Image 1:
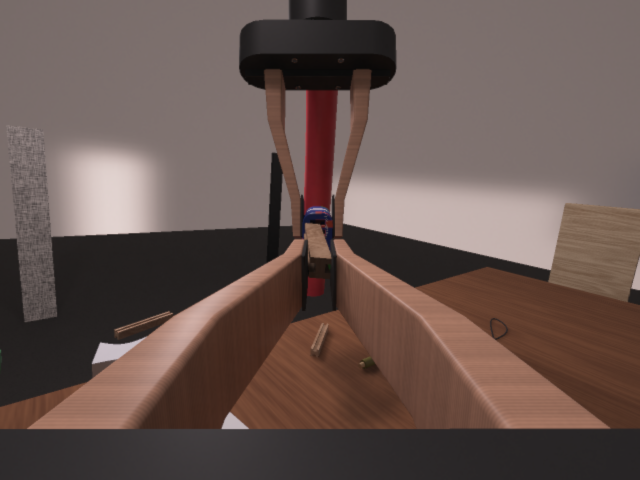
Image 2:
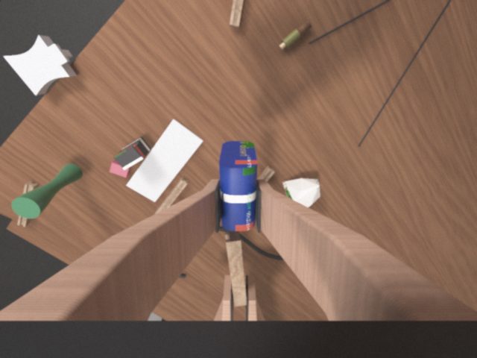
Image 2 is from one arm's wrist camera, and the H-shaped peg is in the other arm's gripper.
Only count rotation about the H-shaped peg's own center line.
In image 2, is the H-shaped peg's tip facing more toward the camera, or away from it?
toward
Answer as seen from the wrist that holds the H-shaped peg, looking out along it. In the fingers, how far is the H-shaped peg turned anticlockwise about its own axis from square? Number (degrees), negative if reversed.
-6
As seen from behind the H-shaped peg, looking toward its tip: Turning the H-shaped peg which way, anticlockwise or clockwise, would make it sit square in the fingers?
anticlockwise
